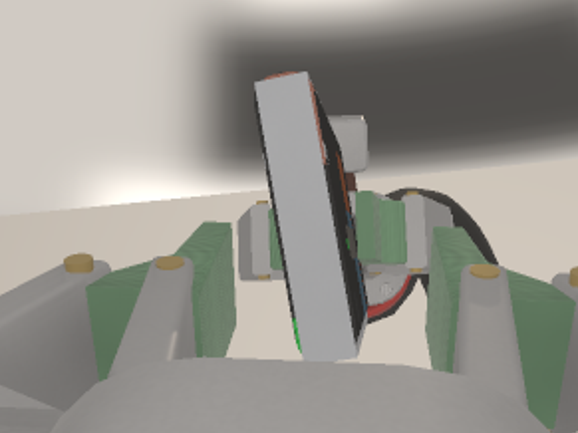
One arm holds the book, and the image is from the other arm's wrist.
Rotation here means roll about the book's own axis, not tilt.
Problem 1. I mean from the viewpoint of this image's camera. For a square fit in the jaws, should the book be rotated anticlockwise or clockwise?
Clockwise

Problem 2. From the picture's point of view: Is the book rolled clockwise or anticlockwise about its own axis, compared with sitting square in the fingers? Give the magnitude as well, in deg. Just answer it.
7° anticlockwise

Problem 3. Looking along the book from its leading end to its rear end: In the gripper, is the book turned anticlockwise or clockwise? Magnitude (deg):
7° anticlockwise
